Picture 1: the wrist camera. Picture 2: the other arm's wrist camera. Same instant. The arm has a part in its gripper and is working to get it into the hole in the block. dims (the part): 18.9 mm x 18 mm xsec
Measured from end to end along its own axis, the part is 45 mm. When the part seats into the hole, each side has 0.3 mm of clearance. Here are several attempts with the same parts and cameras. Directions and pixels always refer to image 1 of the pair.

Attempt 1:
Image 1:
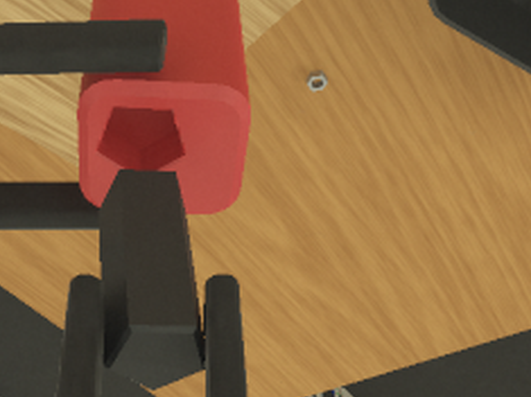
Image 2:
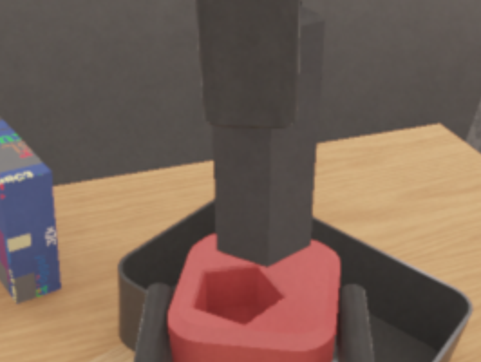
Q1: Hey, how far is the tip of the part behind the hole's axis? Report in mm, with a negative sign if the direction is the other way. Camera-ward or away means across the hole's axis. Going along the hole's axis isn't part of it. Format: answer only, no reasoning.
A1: 5.3
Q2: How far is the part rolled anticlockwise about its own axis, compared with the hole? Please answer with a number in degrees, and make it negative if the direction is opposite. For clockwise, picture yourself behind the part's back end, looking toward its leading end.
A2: -3.7
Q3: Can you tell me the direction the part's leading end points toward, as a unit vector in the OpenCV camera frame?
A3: [-0.08, -0.73, 0.68]
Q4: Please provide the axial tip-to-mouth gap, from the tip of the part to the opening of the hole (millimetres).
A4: 12.5

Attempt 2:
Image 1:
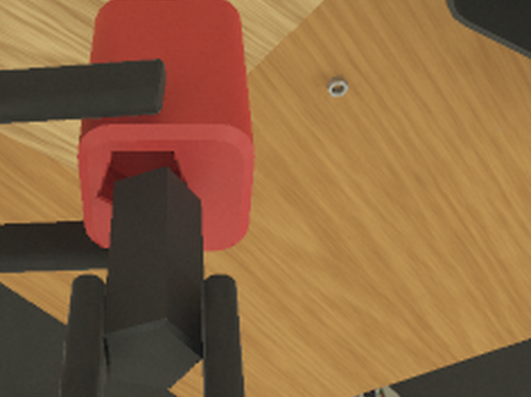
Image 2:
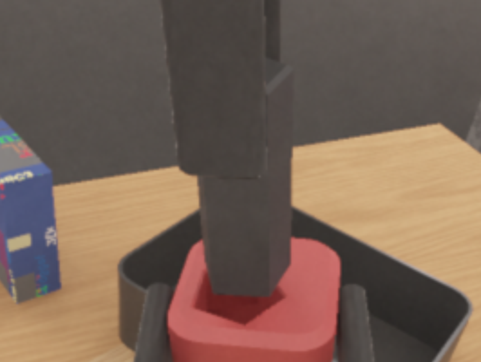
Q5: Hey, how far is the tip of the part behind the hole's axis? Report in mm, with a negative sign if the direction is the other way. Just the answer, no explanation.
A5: 1.5
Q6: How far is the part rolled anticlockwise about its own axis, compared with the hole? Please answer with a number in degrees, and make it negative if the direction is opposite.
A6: 20.0
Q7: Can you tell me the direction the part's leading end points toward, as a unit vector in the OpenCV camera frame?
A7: [0.01, -0.72, 0.69]
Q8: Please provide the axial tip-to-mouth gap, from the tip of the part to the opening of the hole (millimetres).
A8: 3.1

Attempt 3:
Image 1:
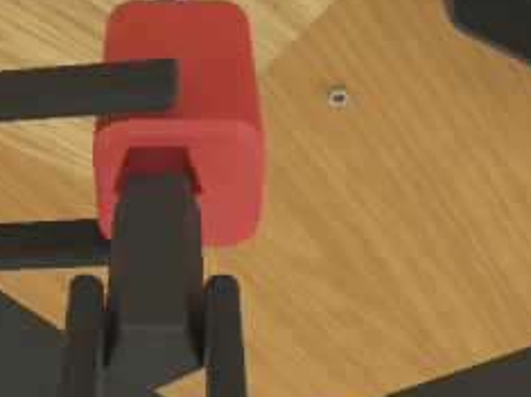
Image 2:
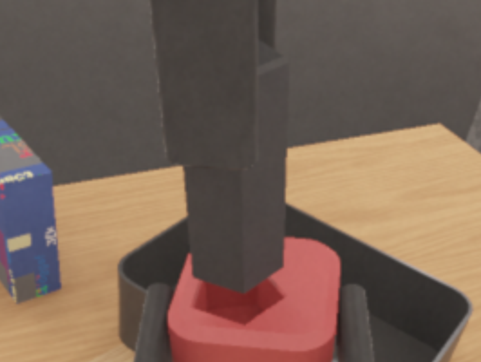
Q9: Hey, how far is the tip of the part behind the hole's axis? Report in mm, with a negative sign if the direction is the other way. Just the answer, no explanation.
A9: 0.0
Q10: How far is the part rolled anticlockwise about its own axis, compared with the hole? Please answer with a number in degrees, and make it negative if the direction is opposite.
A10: 0.0
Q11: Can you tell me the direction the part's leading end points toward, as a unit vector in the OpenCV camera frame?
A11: [0.01, -0.72, 0.69]
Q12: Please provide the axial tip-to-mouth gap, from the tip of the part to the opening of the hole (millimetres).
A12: 6.8

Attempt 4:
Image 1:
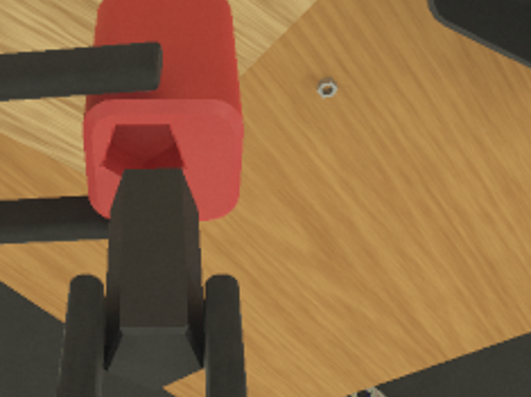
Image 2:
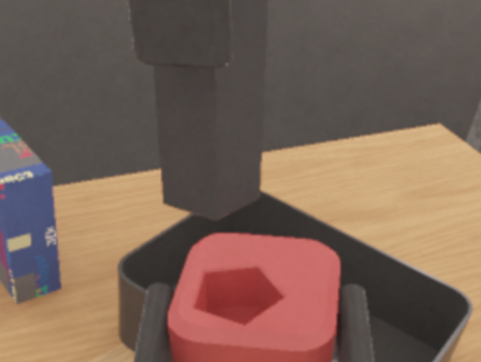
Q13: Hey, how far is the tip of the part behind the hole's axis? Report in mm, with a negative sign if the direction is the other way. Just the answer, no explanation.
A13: -5.4
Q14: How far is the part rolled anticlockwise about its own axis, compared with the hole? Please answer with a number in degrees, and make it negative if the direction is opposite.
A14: 0.0
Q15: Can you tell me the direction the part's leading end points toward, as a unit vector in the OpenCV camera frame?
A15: [-0.01, -0.74, 0.67]
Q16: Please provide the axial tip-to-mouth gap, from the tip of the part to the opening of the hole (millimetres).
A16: 21.6
